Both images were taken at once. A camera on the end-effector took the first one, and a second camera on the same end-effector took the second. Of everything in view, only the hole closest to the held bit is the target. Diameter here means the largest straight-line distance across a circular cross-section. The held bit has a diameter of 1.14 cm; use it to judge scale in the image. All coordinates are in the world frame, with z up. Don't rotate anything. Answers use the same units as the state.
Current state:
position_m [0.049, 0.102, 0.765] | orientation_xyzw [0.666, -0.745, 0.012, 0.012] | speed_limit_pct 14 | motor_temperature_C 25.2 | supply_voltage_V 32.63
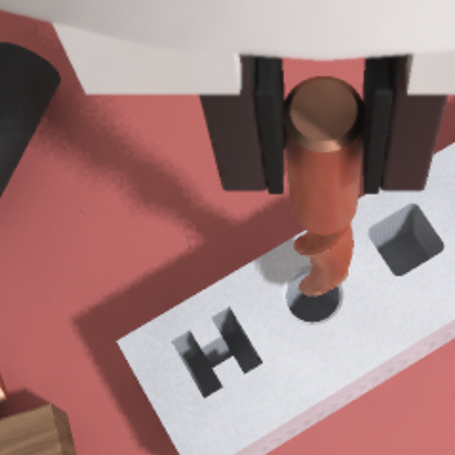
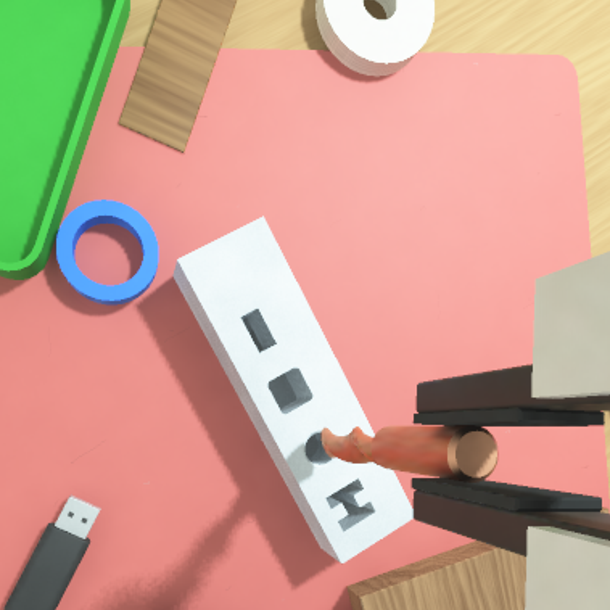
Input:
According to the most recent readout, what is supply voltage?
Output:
32.63 V
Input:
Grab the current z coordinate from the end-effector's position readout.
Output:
0.765 m
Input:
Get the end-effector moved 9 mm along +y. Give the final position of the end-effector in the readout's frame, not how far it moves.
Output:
[0.049, 0.111, 0.765]
